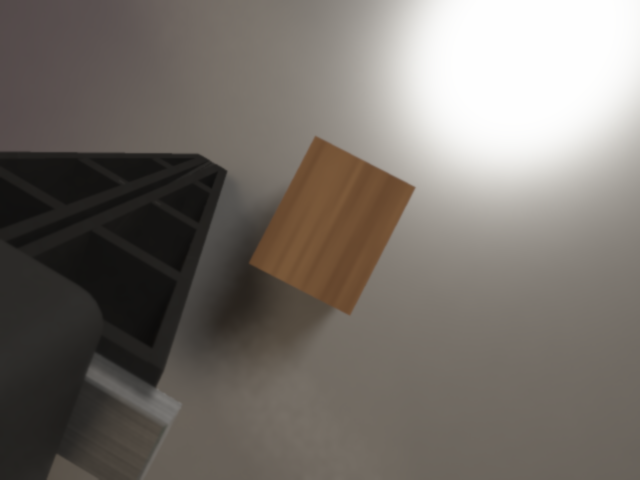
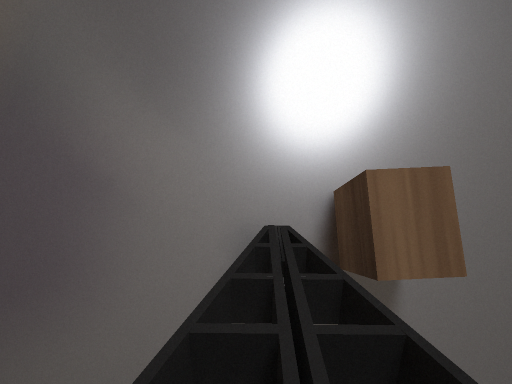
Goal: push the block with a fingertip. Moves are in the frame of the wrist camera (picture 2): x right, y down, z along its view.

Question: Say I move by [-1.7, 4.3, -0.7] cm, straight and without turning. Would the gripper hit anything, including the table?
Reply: No

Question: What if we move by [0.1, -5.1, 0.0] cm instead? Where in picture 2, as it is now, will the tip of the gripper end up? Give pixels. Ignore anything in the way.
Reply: [279, 131]
